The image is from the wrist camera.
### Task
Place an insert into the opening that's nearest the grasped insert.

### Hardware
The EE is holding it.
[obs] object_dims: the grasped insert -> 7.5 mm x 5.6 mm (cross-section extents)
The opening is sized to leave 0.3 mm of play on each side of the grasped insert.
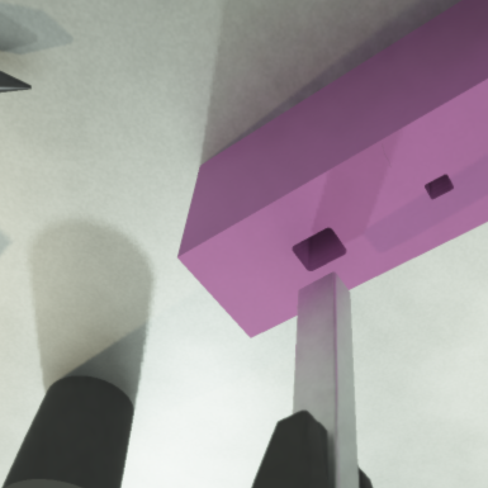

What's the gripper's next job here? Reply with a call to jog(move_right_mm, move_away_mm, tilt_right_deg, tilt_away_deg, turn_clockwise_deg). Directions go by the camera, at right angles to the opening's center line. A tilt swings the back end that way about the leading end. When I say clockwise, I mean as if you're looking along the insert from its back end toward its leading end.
jog(-0.9, -4.3, 0, 2, 1)
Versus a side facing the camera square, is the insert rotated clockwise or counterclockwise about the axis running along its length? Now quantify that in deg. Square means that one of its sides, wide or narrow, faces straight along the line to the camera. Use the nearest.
32.4 deg counterclockwise
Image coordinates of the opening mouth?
[319, 250]
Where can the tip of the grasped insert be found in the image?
[324, 291]
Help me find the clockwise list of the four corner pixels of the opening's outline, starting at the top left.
[289, 247], [330, 225], [348, 252], [309, 273]
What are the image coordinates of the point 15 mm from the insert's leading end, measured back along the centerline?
[324, 347]
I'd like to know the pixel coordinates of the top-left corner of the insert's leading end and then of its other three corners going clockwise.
[296, 289], [334, 269], [351, 293], [314, 312]
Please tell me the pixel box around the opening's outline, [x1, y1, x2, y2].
[289, 225, 348, 273]
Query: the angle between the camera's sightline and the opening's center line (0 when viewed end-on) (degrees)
33.7
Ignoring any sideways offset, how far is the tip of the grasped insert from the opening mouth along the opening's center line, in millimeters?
5.9 mm
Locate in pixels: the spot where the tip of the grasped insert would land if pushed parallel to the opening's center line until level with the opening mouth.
[324, 271]
